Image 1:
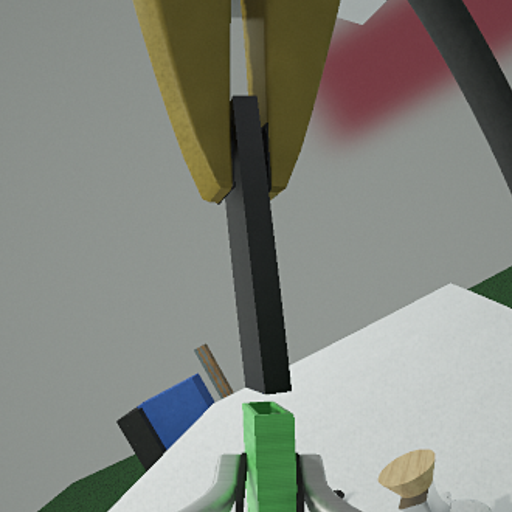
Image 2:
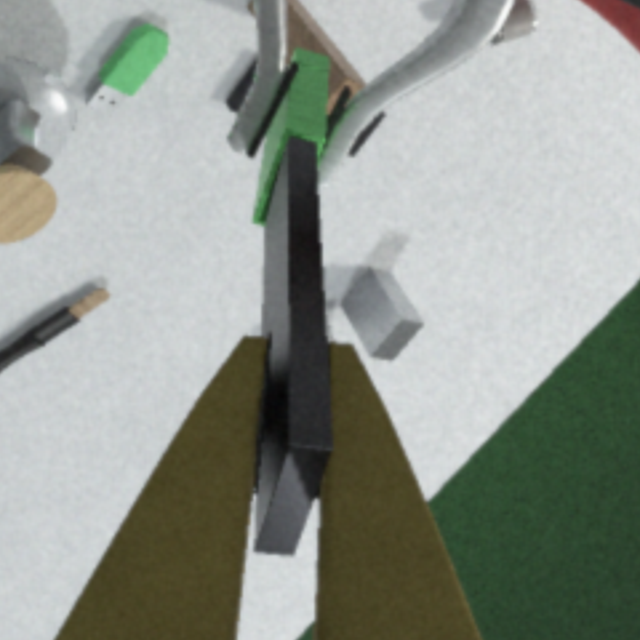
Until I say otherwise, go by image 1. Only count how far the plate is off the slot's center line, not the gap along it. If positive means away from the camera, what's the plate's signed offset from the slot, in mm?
-3.5 mm

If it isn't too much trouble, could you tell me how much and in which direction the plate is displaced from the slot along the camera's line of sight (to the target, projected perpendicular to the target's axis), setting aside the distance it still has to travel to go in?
3.5 mm toward the camera

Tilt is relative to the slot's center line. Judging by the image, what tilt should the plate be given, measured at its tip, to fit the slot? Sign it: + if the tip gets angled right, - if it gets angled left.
-4°
